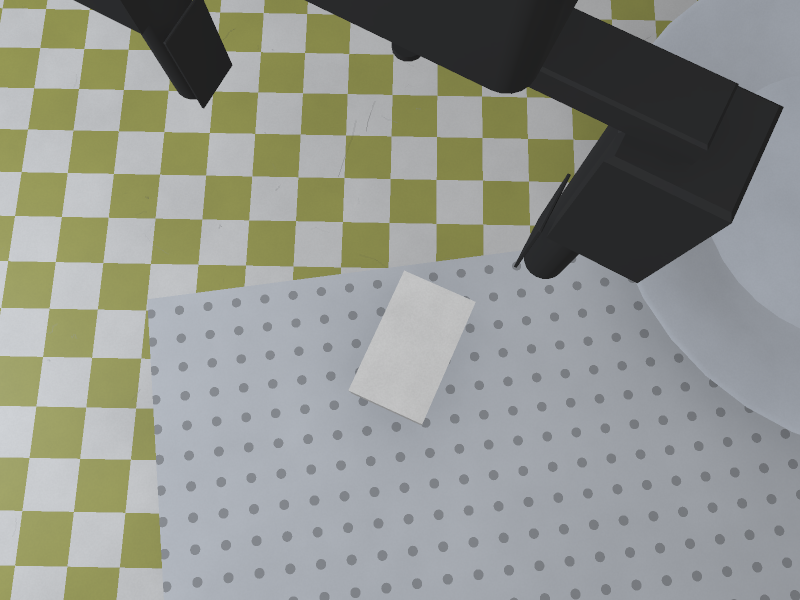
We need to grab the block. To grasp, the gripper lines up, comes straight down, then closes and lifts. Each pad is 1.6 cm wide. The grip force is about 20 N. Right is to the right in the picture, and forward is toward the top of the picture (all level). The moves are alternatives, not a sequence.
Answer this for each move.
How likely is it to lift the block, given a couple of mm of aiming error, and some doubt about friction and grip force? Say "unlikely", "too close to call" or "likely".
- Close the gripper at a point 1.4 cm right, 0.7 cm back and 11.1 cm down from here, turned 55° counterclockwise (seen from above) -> unlikely
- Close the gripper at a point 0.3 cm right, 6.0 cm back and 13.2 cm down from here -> likely
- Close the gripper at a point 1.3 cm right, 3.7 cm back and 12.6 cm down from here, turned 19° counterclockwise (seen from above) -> likely
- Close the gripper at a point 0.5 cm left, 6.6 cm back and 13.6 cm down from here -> unlikely
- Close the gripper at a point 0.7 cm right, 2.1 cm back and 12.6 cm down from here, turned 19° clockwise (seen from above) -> likely
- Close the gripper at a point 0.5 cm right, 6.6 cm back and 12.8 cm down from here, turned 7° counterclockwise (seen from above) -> likely
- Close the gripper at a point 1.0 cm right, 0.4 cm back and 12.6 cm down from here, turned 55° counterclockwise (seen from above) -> unlikely
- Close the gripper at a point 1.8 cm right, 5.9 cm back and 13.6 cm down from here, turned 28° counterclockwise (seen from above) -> likely
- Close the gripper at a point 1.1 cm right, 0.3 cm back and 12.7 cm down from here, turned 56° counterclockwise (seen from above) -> unlikely
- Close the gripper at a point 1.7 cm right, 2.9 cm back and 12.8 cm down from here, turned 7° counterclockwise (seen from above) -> likely
